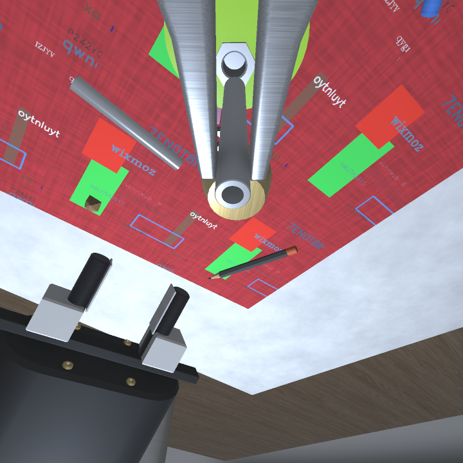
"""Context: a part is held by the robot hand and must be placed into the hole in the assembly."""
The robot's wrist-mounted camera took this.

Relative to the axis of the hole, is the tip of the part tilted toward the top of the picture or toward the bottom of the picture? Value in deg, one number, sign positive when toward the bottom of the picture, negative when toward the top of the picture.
0
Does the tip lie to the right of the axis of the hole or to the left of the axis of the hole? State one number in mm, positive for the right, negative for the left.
0.6
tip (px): (234, 88)
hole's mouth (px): (234, 65)
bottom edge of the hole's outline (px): (234, 78)
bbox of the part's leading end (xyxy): [224, 76, 245, 98]
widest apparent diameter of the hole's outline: 26 px
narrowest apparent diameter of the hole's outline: 23 px
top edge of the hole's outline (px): (234, 52)
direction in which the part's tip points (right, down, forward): [0.02, -0.69, 0.73]
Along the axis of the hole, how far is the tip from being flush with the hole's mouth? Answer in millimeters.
Hard to tell from nearly end-on: probably 28 to 54 mm. A look from the side would help.
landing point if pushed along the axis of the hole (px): (235, 67)
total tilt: 0°
